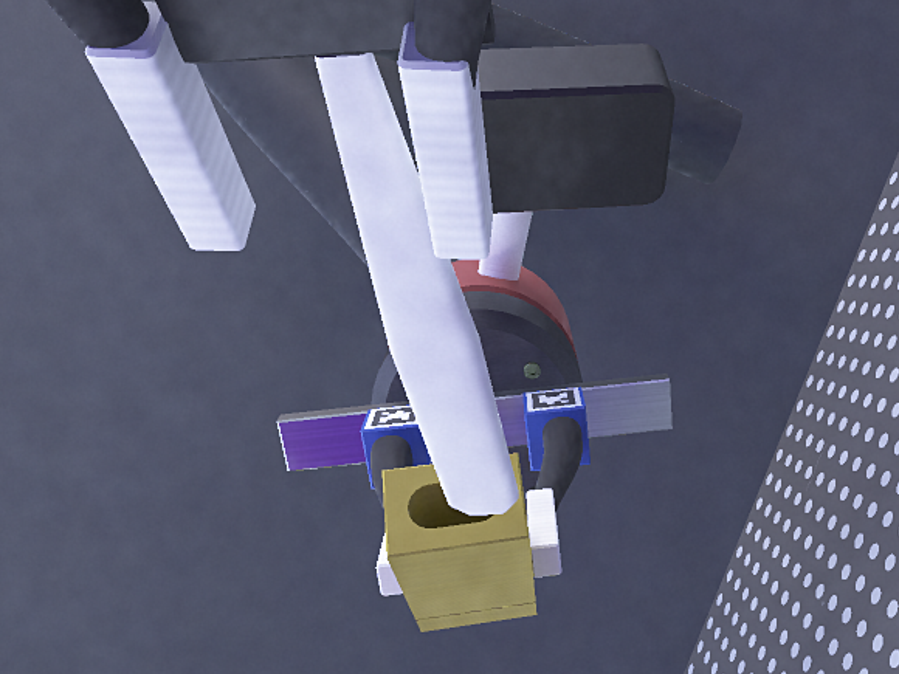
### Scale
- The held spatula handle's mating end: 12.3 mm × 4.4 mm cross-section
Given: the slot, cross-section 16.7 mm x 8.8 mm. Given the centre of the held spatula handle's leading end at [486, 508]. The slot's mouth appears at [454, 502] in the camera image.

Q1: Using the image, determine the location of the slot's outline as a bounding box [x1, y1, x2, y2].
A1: [407, 478, 500, 528]
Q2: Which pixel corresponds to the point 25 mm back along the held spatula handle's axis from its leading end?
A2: [460, 425]
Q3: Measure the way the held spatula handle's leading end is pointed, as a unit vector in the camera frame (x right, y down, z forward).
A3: [0.06, 0.59, 0.81]
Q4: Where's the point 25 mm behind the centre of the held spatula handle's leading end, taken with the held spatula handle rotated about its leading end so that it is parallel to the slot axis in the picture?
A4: [474, 440]
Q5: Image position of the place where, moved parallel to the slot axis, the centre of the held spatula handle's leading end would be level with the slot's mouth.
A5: [489, 521]
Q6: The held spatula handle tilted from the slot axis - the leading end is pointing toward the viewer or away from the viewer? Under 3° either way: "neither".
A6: toward
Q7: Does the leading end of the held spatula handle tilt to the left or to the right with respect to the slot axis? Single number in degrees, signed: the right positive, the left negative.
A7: +3
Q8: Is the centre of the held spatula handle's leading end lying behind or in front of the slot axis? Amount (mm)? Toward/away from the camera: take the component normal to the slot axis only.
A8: in front, 5.1 mm
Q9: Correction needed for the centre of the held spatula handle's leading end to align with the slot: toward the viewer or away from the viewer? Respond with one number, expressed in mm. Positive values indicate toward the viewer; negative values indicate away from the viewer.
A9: -5.1
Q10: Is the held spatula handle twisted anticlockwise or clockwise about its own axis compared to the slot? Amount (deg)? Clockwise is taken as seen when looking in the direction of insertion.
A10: clockwise, 8°
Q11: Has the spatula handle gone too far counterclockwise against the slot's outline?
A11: No
